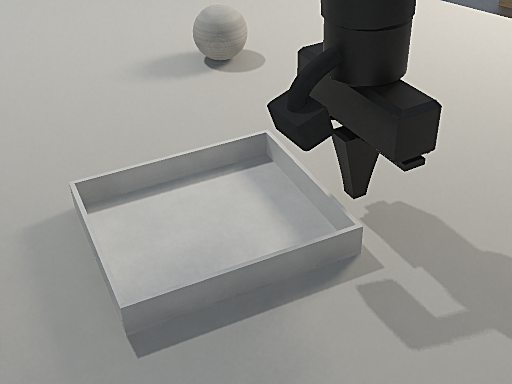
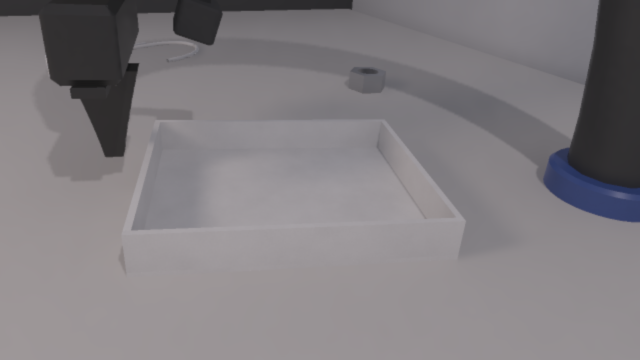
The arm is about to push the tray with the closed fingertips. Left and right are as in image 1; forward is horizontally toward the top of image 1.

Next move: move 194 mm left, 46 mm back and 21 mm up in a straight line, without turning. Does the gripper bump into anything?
Yes
